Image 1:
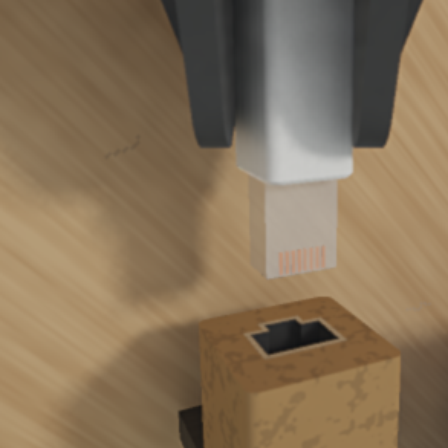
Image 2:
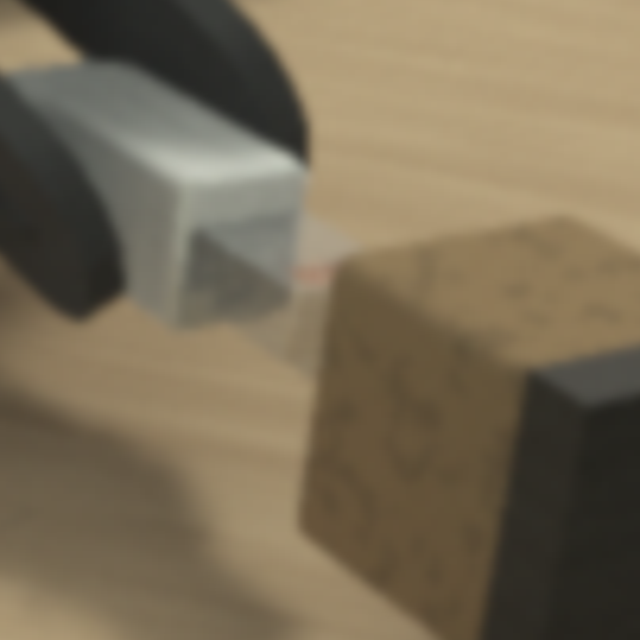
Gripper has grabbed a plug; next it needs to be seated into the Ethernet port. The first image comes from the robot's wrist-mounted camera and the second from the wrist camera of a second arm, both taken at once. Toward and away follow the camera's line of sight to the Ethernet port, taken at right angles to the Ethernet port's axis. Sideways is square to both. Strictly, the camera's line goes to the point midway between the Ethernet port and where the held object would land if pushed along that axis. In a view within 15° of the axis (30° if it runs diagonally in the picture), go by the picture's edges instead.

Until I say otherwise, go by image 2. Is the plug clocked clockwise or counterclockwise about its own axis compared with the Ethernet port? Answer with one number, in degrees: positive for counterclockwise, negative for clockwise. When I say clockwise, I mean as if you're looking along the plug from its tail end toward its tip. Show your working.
Across its tip, its midline runs from (339, 365) to (353, 269)
Matched to the Ethernet port, that would run from (339, 365) to (353, 269)
So it's rolled about 0°
Answer: 0

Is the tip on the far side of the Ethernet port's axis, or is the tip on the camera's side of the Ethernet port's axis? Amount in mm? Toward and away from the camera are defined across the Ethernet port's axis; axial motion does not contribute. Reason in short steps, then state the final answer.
Image 2: tip at (346, 318), Ethernet port at (438, 375)
Image 1: tip at (293, 267), Ethernet port at (294, 337)
Let g be the gap along the axis, d the offset away from image 2's camera, and s the offset downward in image 2
s ≈ 0.1 mm
In image 2 it looks 9.0 mm out along the axis: 0.75 g - 0.66 d = 9.0
In image 1 it looks 10.5 mm out along the axis: 0.89 g + 0.39 d + 0.24 s = 10.5
Solving: g = 11.8 mm, d = -0.2 mm
Answer: camera's side, 0.2 mm
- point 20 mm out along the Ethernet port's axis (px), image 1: (294, 216)
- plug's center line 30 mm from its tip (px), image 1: (292, 70)
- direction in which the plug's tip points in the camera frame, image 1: [0.01, 0.97, 0.23]
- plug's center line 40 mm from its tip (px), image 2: (88, 152)
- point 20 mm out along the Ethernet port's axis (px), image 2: (290, 280)
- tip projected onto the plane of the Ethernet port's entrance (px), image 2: (436, 376)
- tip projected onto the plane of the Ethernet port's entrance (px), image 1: (293, 337)

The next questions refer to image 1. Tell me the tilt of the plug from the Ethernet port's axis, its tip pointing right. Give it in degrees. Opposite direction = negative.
0
